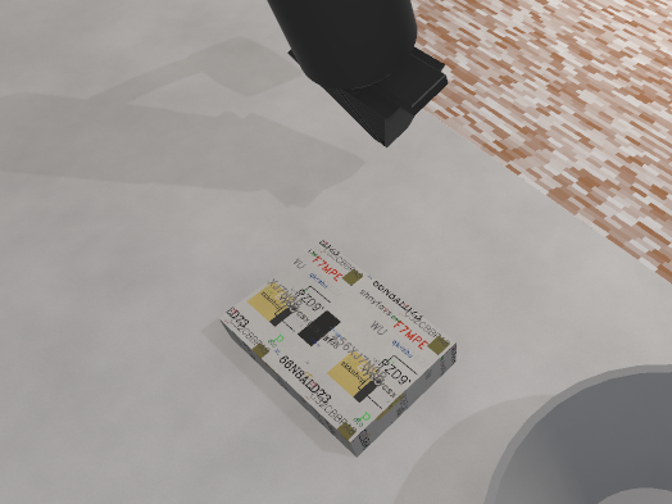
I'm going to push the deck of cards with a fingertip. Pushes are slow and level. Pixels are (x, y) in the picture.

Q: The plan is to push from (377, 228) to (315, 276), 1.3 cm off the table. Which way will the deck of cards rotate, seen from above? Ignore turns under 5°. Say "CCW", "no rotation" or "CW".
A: CCW
